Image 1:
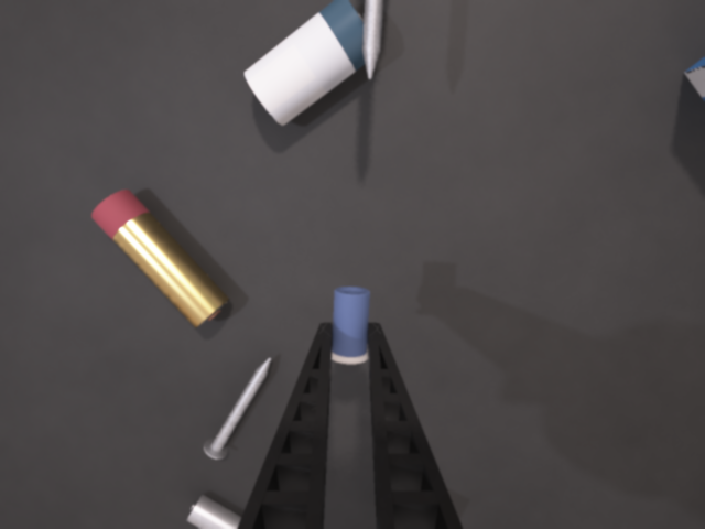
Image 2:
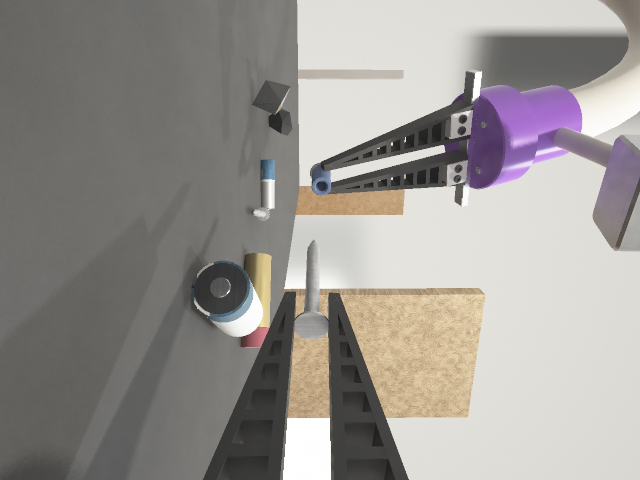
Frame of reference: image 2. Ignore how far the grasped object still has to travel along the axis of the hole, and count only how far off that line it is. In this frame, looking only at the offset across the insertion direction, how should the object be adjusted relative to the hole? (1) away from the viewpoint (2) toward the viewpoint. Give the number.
1
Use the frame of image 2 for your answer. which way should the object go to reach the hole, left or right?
right
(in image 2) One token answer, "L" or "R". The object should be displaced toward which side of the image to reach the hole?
R
